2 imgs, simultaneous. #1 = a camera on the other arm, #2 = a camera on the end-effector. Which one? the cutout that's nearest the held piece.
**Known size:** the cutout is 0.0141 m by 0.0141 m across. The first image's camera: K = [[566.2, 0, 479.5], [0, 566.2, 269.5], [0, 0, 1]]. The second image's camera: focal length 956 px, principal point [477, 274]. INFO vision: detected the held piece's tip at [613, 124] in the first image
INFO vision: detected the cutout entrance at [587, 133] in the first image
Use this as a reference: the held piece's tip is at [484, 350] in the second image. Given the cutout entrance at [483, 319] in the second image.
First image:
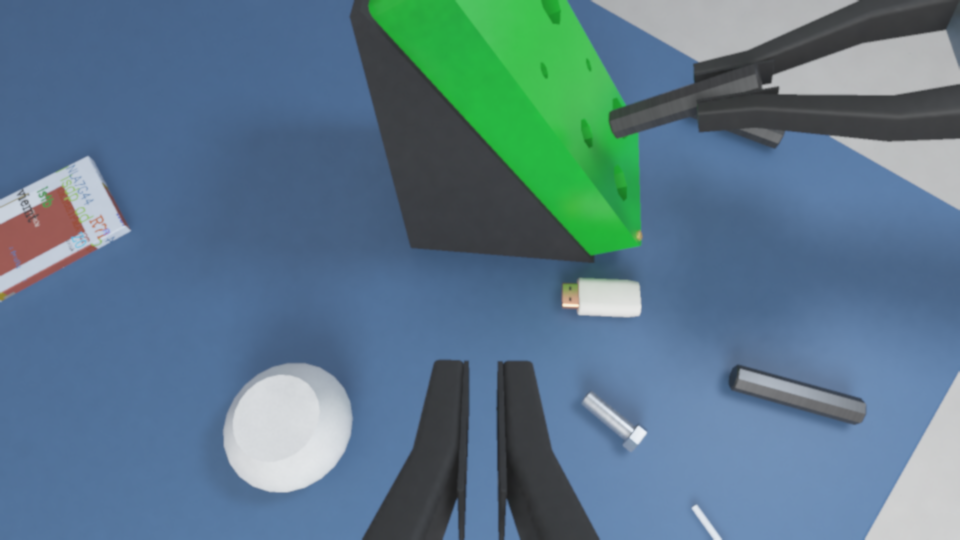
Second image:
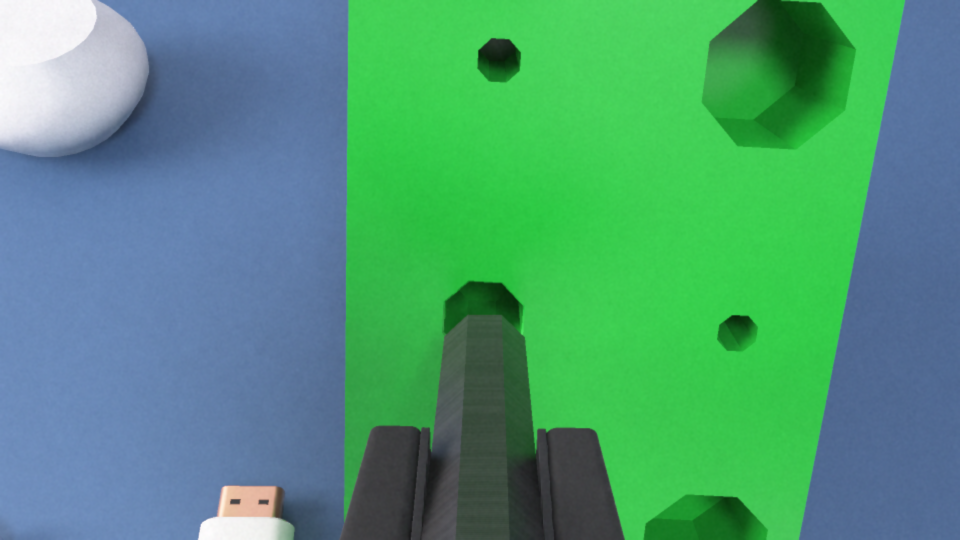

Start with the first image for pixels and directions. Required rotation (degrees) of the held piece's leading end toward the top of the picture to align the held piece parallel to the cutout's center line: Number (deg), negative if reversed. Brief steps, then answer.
Leading end at [613, 124]
50 mm back along its center line: [723, 89]
If it were straight, that would be at [723, 90]
The difference has a component of 0.6 px toward the top of the picture
At about 2.35 px/mm, that's 0.6 / 2.35 = 0.3 mm
Its tail end leans asin(0.3 / 50) = 0° that way
So: 0
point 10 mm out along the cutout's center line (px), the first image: [606, 127]
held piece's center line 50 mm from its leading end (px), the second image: [482, 521]
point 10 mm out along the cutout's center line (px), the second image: [483, 341]
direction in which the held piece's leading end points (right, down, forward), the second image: [0.01, -0.33, 0.94]
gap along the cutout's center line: 13.4 mm
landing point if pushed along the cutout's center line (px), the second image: [484, 319]
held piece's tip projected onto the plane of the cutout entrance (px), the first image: [587, 133]
